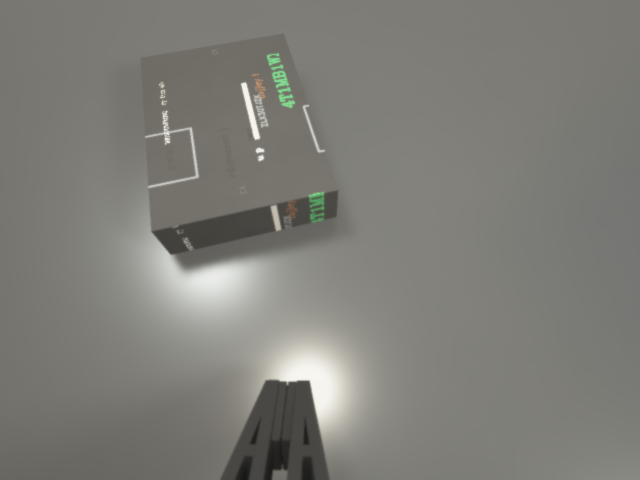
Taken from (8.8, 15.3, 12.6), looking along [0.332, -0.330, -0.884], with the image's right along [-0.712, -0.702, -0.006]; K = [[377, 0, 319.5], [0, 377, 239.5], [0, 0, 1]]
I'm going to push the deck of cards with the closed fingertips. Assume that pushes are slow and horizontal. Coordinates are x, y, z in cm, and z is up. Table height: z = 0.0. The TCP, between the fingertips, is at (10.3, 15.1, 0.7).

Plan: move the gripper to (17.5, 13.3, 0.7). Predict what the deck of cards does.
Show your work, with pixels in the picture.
The push goes from (288, 394) to (192, 211).
In the picture, it goes mostly up.
The center of mass is at (233, 132). Projected to the push's height, it's at (234, 136).
The push's line passes left of the center of mass.
Pushing up, left of the center of mass, turns it clockwise.
Answer: It slides, and turns clockwise by about 10° (seen from above).
